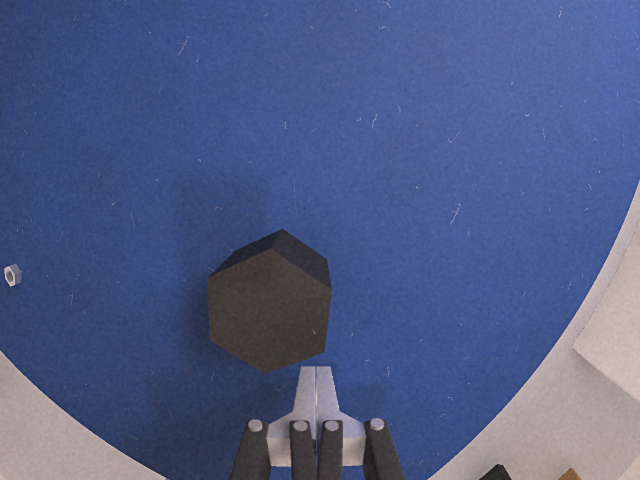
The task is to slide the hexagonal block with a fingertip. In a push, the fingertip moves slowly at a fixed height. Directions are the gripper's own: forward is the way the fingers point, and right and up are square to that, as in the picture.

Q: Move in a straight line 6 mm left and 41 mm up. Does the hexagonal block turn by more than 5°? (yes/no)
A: yes

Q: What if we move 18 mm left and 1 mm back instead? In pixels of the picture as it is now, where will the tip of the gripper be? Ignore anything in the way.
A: [275, 381]
